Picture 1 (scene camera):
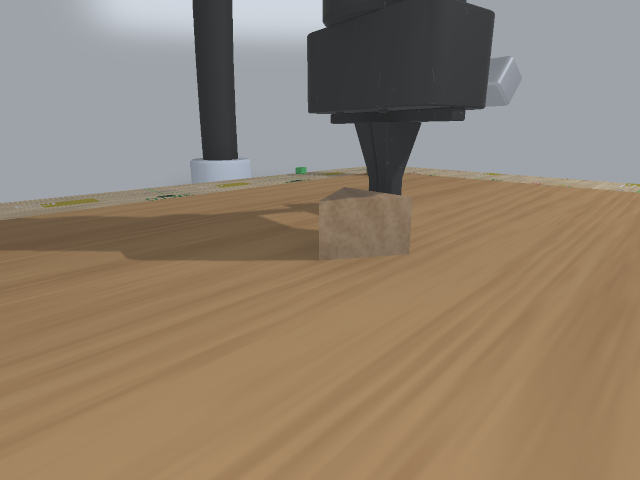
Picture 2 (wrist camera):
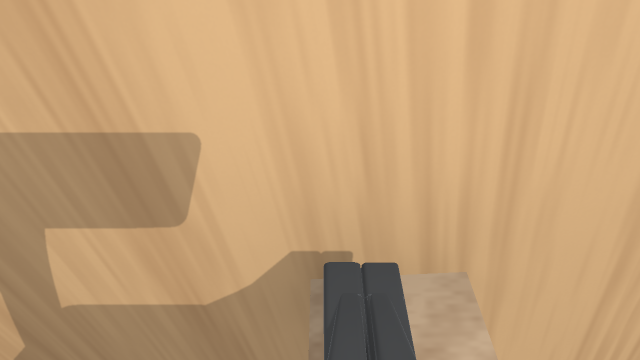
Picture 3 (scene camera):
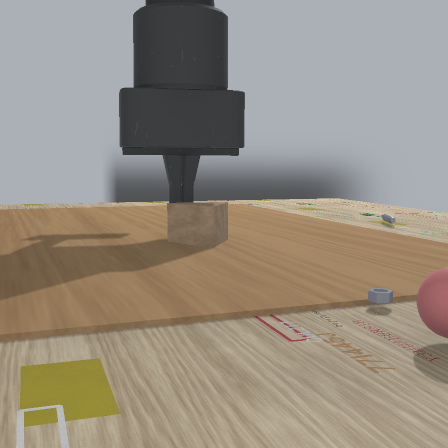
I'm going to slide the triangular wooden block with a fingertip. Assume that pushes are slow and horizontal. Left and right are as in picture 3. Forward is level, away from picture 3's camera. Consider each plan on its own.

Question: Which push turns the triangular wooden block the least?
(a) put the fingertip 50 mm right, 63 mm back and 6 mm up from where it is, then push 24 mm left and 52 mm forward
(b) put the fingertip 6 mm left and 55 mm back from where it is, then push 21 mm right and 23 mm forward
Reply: (b)

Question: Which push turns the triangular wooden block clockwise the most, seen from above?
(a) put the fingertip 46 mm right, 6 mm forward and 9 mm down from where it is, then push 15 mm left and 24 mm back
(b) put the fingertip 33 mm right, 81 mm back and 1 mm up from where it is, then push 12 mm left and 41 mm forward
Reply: (a)

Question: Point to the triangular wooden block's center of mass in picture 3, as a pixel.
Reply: [202, 223]

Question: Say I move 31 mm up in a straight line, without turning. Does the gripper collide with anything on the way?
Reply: No.

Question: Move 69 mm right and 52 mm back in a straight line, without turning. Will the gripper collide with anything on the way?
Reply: Yes.
